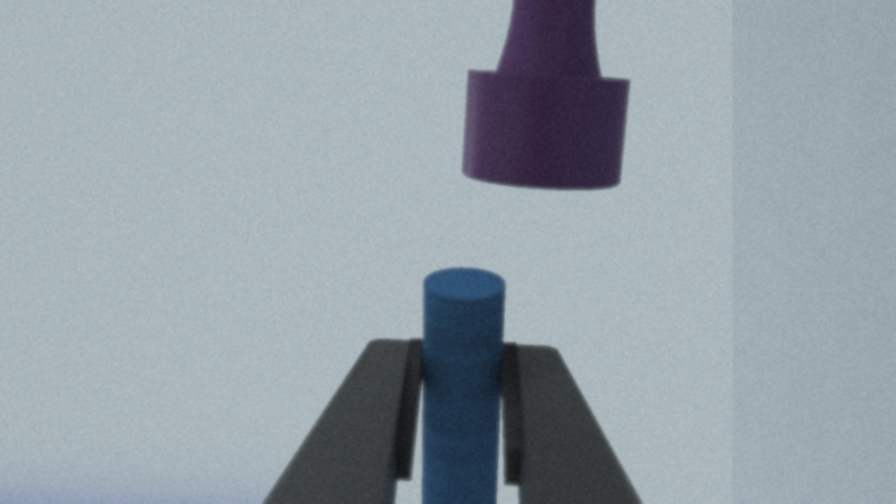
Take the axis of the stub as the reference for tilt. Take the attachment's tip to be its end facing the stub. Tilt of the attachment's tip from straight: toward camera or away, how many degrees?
Toward, 8.4°

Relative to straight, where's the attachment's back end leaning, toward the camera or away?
It's leaning away from the camera.

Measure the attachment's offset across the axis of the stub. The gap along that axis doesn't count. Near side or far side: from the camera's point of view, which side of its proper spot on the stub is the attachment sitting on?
Far side

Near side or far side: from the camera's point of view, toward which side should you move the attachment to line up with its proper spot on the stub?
Near side

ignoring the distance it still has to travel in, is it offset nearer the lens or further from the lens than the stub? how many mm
further from the lens, 8 mm

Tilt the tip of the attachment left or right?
Right

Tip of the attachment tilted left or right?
Left

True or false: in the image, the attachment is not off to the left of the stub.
True

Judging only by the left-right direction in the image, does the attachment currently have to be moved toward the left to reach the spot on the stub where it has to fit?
Yes

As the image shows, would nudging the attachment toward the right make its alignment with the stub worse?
Yes
